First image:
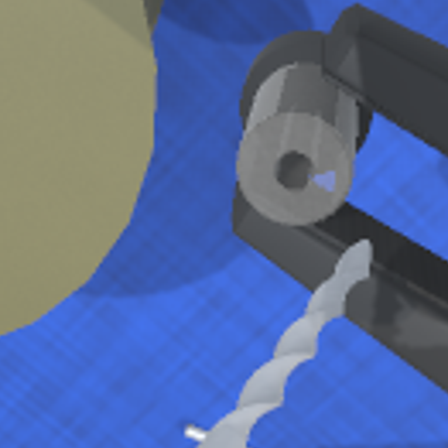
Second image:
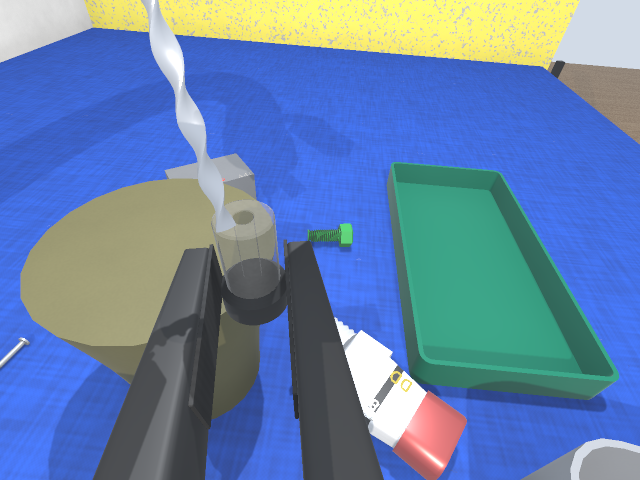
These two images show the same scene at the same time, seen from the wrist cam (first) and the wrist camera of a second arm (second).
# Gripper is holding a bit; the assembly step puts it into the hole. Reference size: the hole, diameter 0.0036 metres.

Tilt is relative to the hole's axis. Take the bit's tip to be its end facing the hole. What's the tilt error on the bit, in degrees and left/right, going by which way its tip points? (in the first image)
15° right

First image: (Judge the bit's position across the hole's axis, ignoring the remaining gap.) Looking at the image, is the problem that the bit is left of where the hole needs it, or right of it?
It's right of it.

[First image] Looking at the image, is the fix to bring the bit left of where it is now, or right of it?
The fix is to bring it left.

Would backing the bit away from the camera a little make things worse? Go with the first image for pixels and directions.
Yes
